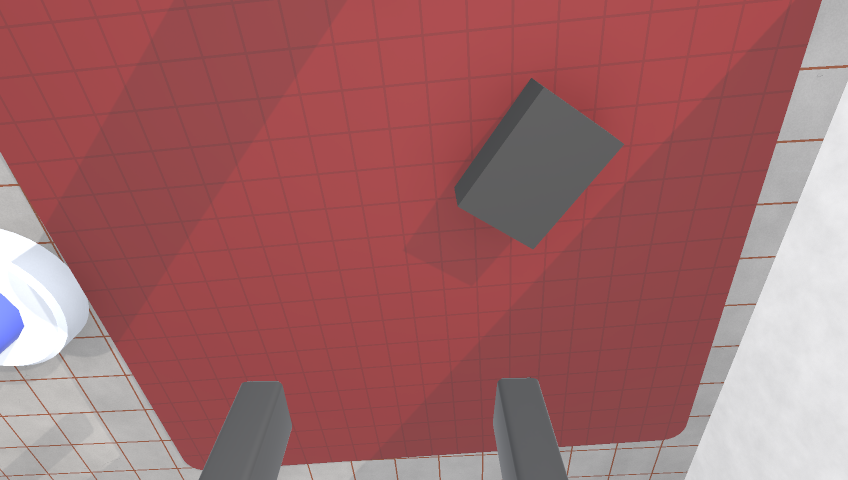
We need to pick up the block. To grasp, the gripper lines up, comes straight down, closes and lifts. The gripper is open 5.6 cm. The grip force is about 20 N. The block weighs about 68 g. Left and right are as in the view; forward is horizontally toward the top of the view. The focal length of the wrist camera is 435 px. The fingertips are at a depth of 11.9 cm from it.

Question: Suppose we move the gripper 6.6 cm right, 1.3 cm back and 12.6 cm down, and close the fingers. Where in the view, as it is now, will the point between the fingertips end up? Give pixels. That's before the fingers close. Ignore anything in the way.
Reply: [526, 224]

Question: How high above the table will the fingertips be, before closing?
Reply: 1.1 cm

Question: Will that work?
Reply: No

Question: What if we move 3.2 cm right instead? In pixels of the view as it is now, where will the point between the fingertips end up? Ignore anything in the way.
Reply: [507, 398]

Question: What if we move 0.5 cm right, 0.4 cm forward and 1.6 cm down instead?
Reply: [409, 346]

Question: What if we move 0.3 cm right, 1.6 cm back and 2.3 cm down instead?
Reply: [404, 375]

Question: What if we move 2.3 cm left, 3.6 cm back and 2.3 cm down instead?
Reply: [335, 417]
